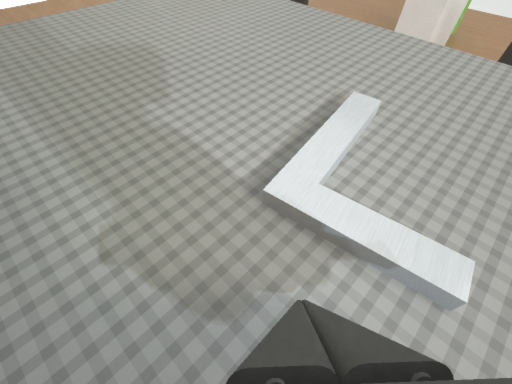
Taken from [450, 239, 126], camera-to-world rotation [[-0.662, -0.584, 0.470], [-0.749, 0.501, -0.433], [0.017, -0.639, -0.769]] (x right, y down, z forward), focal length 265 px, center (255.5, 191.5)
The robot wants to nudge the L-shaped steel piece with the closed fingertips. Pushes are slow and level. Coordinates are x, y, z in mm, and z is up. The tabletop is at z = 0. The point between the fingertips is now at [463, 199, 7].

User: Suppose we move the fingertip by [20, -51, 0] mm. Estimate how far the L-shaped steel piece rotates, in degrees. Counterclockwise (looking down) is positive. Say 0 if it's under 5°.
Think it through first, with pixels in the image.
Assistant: The push goes from [301, 304] to [335, 212].
In the image, it goes mostly up.
The center of mass is at [344, 174].
The push's line passes through the center of mass.
Pushing up, through the center of mass, slides it with almost no turn.
Answer: 0
